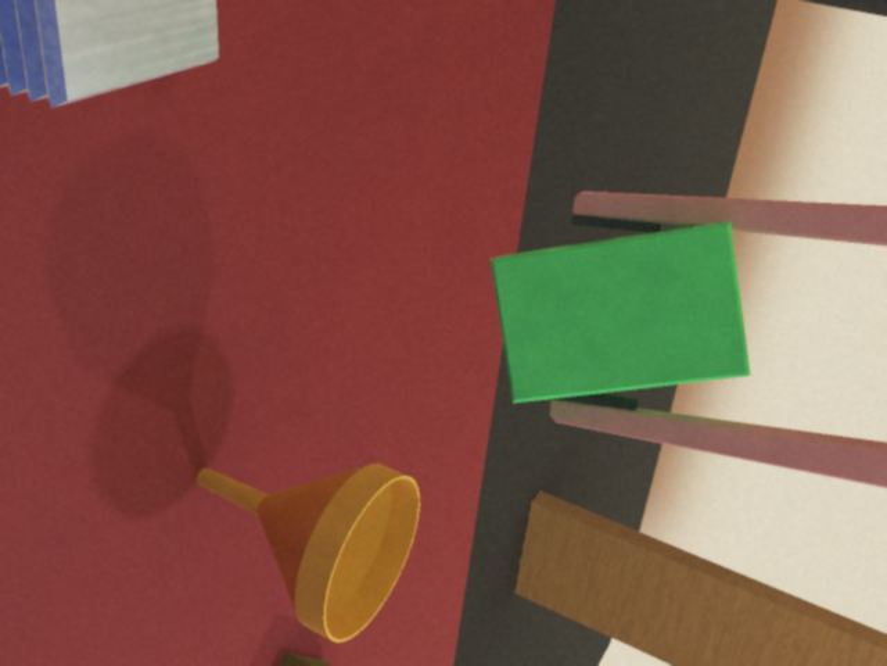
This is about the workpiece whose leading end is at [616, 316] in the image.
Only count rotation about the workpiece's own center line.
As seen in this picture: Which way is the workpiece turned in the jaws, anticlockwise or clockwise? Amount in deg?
Anticlockwise, 15°
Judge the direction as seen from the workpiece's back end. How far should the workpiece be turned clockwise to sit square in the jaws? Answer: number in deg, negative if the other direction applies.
-15
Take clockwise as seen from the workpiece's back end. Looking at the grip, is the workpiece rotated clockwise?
Yes
